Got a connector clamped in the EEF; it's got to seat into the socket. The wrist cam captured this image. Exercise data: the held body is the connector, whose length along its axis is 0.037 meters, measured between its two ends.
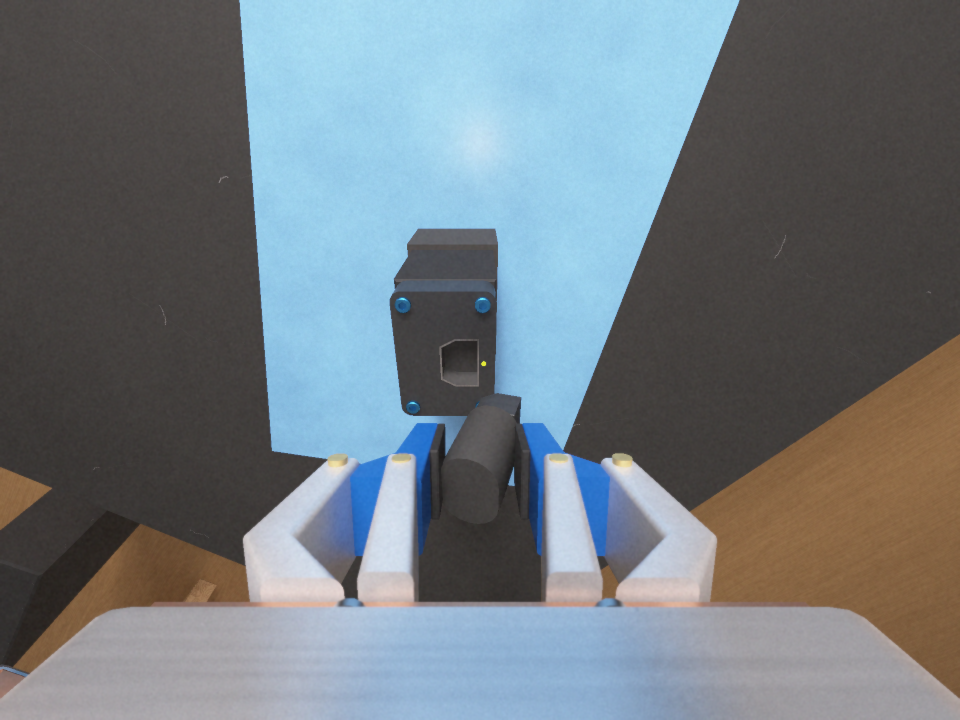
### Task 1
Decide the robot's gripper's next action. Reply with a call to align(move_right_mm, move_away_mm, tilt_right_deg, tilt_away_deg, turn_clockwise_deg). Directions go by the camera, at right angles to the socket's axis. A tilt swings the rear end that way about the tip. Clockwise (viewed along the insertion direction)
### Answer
align(-16.4, -4.9, 17, 0, 0)
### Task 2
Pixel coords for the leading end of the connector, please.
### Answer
(500, 417)
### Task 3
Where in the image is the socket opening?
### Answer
(459, 363)
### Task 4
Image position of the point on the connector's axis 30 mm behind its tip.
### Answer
(476, 474)
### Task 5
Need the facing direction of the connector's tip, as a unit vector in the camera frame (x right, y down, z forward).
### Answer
[0.29, -0.46, 0.84]
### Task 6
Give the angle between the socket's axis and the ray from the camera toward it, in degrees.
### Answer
29.5 degrees
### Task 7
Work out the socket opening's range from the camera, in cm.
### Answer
17.1 cm
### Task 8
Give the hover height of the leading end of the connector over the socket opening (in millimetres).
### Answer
31.5 mm
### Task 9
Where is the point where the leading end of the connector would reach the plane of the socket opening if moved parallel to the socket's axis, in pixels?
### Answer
(497, 373)
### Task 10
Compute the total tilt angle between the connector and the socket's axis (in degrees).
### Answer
17.0 degrees
